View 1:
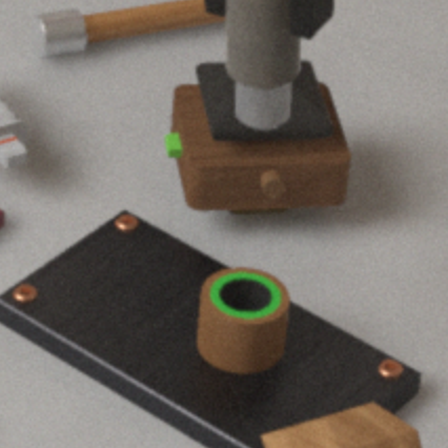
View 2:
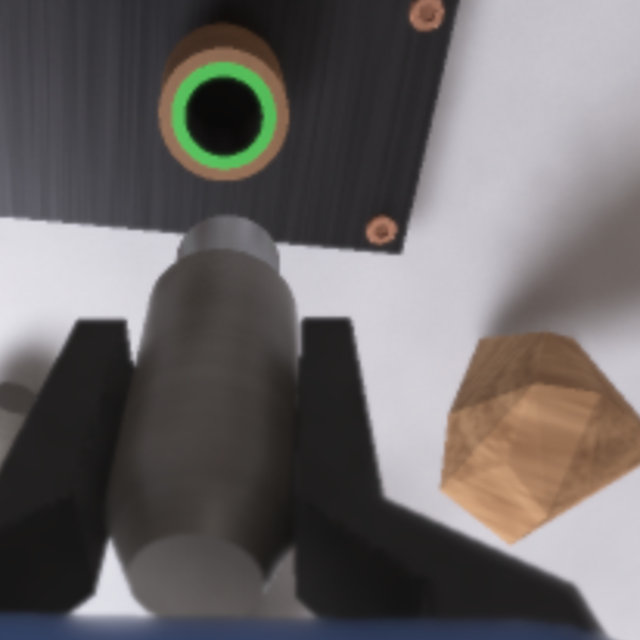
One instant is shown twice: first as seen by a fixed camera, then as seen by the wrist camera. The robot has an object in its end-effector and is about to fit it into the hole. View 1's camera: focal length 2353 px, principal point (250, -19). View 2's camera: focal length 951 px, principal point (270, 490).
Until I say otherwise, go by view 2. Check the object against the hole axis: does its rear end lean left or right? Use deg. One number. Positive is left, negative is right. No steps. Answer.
4

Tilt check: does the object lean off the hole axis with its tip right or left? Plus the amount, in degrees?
right, 4°

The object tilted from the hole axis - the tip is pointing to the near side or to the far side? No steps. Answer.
near side

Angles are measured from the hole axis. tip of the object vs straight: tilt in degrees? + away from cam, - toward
-2°

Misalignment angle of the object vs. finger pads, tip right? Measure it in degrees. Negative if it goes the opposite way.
-2

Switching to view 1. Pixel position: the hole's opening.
(245, 295)

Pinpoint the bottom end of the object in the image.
(263, 119)

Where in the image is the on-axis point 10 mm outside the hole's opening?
(249, 262)

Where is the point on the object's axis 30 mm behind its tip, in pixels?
(264, 6)

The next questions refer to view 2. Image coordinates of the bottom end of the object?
(229, 256)

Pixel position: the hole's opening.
(224, 117)

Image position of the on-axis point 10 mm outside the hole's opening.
(224, 138)

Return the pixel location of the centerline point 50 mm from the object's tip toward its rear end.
(198, 548)

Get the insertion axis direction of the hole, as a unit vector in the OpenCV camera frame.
[-0.05, -0.63, 0.77]

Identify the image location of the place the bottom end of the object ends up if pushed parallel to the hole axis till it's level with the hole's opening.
(223, 117)

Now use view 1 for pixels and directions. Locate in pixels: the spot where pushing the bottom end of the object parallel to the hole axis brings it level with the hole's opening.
(245, 295)

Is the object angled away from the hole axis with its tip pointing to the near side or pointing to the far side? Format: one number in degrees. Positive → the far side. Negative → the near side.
0
